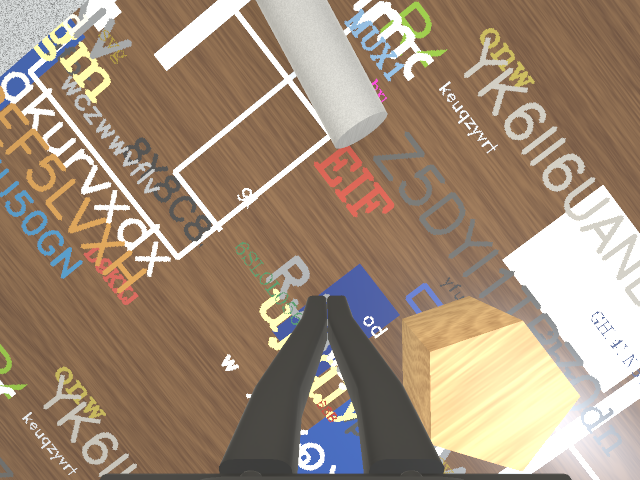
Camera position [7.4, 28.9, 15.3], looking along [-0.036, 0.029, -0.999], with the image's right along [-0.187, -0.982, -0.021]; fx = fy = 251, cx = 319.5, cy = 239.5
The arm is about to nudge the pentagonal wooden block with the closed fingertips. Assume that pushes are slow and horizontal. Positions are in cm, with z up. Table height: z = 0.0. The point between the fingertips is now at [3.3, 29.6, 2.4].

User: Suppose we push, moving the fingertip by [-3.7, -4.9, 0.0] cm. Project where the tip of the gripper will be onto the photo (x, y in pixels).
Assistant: [432, 360]

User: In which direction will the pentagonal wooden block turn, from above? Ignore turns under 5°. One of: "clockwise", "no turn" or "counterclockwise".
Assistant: no turn
